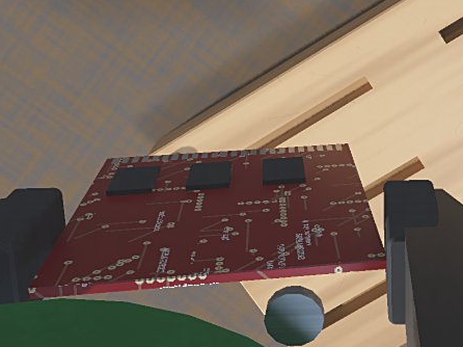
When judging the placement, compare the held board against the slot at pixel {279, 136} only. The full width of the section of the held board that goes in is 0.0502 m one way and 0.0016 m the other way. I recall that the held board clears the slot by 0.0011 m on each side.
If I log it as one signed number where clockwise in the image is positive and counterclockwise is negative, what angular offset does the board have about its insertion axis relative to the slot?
31°
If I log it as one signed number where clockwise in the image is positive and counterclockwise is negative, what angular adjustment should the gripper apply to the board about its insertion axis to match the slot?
-31°
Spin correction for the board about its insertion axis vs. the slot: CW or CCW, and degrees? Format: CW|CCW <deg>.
CCW 31
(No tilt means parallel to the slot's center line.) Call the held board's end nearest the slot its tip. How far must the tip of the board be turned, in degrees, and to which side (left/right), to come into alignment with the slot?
5 degrees, right
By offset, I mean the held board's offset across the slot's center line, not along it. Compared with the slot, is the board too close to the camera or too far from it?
Too close
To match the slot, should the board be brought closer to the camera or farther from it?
Farther
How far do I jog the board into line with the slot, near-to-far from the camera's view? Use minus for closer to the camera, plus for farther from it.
+4.2 mm
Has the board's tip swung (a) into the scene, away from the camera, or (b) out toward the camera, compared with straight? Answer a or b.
a
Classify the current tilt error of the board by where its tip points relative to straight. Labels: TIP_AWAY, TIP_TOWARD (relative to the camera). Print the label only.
TIP_AWAY
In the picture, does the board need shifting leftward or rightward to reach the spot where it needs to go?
It needs shifting rightward.
